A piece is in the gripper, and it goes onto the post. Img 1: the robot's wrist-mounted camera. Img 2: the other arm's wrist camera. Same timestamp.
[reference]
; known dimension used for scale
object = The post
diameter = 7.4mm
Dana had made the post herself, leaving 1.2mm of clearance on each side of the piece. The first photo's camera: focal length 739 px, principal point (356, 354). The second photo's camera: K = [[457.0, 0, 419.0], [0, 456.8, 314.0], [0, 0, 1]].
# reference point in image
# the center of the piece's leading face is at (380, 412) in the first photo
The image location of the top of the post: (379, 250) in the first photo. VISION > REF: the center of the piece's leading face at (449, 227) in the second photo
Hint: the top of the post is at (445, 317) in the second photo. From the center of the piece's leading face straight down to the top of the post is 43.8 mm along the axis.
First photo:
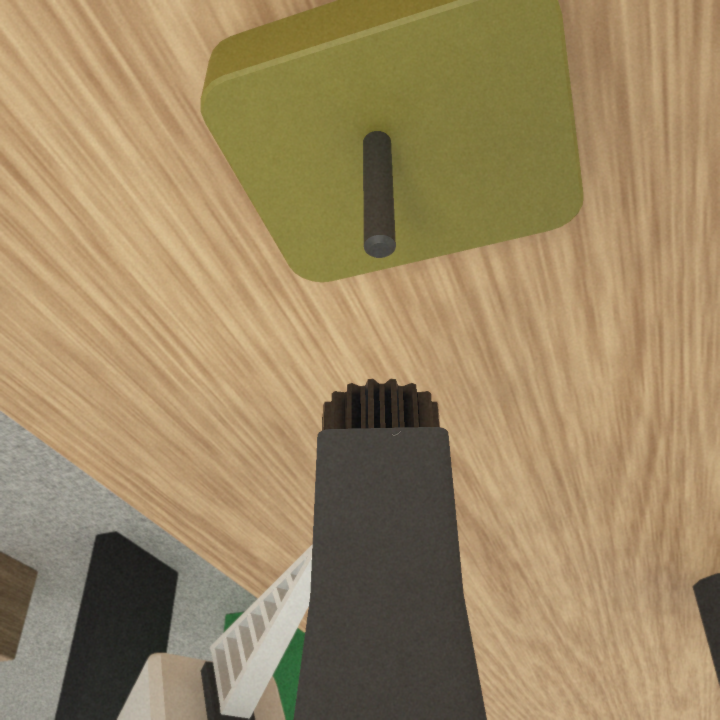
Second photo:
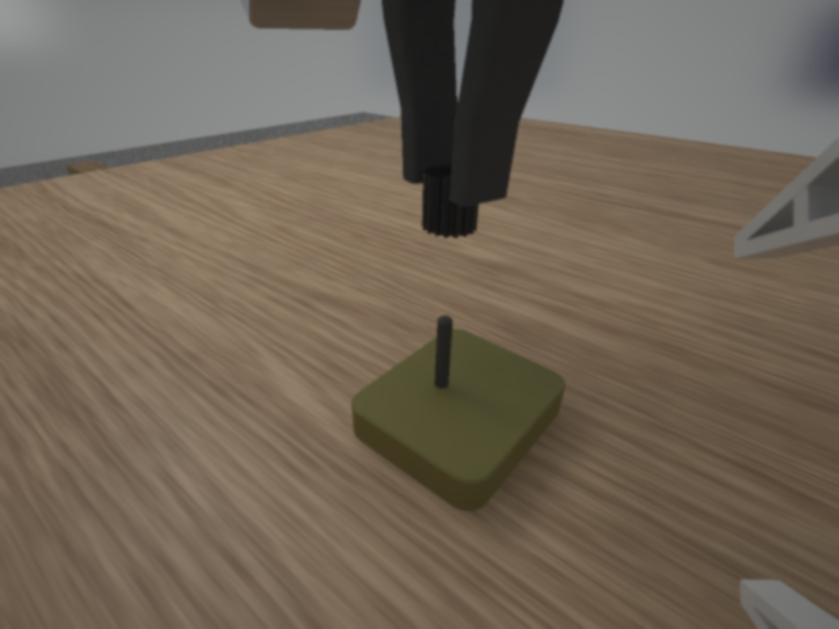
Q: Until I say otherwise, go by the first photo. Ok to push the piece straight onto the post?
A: Yes. It's lined up and straight, so guide it straight on.
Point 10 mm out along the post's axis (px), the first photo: (380, 282)
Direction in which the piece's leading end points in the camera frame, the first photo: [0.00, -0.80, 0.61]
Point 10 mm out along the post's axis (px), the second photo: (446, 299)
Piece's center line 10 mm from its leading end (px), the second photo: (450, 203)
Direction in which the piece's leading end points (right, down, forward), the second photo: [-0.02, 0.85, 0.53]
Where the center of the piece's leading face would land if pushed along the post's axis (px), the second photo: (444, 318)
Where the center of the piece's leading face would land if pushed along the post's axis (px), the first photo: (376, 250)
